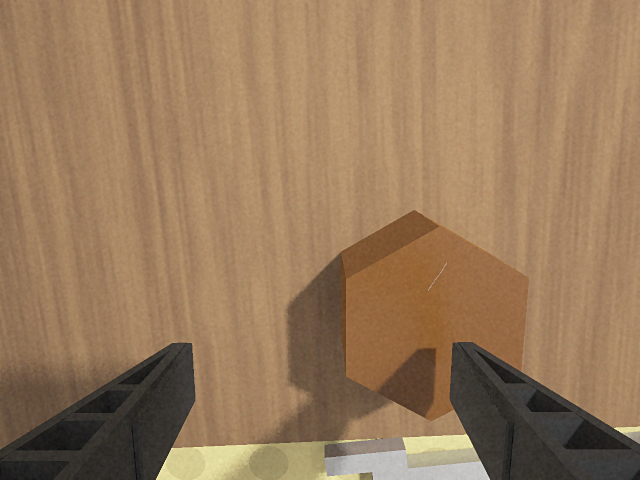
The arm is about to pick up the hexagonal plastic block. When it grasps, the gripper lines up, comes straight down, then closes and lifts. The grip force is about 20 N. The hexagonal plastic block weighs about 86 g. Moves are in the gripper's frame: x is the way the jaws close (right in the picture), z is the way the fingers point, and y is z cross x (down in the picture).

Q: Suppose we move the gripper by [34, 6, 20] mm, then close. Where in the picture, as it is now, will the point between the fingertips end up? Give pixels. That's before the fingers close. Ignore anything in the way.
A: [425, 359]

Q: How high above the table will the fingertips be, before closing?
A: 30 mm

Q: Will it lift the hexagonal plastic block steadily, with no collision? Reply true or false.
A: true

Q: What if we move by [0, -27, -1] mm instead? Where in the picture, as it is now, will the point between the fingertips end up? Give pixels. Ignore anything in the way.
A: [321, 279]

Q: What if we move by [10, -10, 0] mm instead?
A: [358, 338]

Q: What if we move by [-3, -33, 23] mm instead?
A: [312, 238]

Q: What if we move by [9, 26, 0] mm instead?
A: [354, 454]

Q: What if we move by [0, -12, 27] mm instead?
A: [322, 297]

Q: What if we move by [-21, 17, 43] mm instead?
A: [266, 358]

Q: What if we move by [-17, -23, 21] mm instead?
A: [266, 272]
